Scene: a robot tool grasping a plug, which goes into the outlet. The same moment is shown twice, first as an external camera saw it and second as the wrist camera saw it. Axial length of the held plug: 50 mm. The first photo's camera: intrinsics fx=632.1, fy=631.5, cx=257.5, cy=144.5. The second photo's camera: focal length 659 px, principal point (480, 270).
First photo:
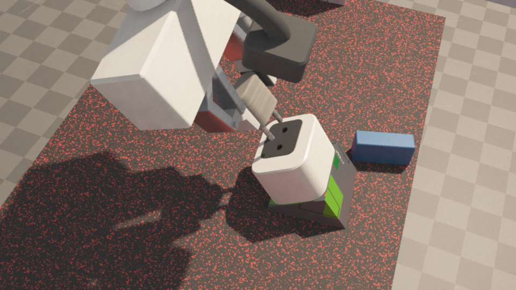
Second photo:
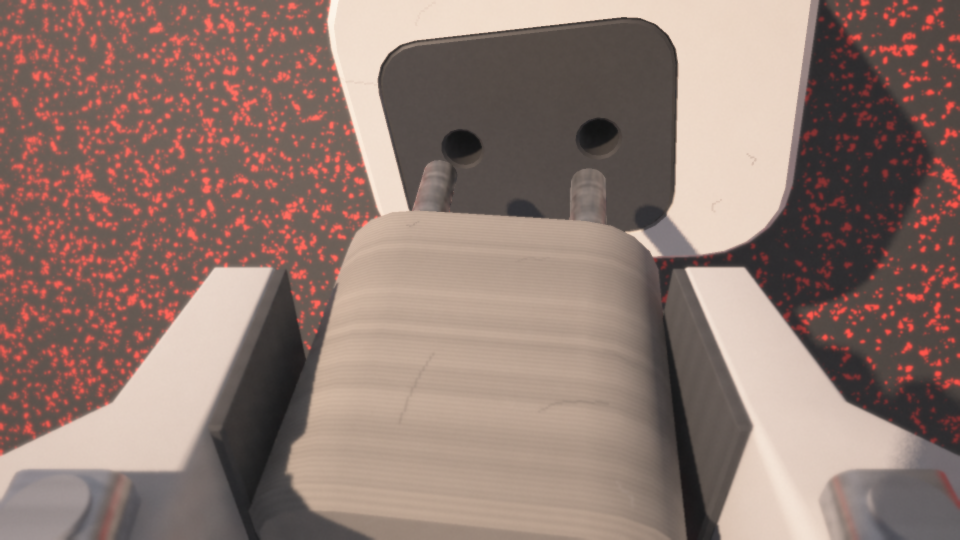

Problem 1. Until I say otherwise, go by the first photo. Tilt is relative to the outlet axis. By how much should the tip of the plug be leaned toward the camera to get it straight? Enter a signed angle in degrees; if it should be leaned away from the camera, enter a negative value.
-4°
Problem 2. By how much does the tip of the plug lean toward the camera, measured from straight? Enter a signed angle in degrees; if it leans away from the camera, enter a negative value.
4°
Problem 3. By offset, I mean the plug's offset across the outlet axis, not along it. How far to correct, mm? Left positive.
0.7 mm
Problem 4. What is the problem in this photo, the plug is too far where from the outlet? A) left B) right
B
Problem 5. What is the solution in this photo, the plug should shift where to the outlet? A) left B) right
A
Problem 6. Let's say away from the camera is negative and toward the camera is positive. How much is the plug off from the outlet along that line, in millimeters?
-1.0 mm
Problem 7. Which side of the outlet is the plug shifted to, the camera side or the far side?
The far side, 1.0 mm.
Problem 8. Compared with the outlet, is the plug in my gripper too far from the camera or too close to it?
It's too far from the camera.
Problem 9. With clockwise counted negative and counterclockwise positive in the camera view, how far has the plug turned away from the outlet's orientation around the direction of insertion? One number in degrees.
-9°
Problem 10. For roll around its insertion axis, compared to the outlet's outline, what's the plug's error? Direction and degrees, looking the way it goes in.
Clockwise 9°
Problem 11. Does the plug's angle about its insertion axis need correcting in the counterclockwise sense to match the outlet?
Yes.
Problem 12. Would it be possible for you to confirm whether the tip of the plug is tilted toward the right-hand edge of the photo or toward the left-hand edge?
It is tilted toward the right-hand edge.
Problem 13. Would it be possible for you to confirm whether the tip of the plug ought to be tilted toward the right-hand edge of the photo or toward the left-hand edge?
It ought to be tilted toward the left-hand edge.
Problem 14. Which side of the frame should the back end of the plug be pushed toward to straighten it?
Right
